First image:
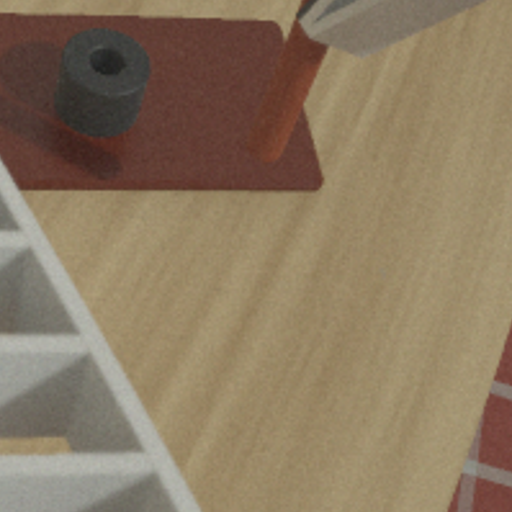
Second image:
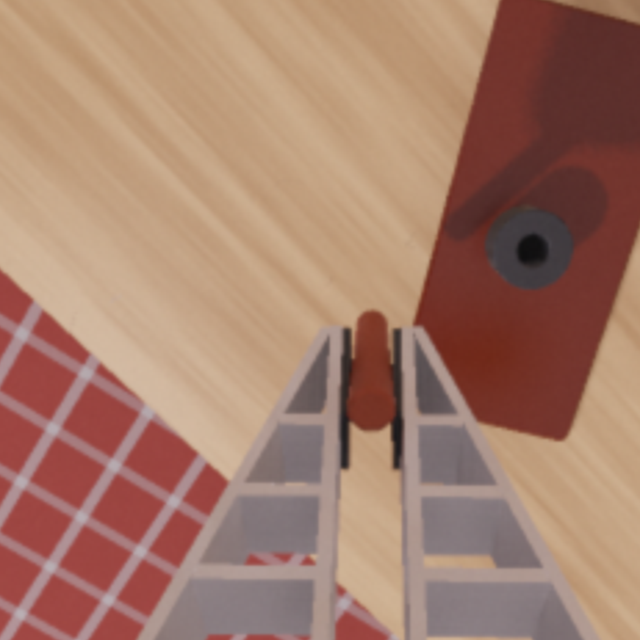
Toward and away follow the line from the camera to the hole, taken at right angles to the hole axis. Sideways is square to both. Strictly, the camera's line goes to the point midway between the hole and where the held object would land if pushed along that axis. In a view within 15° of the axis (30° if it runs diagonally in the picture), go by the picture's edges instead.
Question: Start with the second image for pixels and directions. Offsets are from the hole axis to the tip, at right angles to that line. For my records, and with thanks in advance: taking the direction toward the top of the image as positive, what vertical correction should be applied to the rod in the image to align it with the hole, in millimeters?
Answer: +15.9 mm
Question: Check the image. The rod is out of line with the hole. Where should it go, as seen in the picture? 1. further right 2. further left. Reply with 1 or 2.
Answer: 1
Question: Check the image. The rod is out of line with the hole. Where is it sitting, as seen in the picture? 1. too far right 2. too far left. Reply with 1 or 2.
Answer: 2
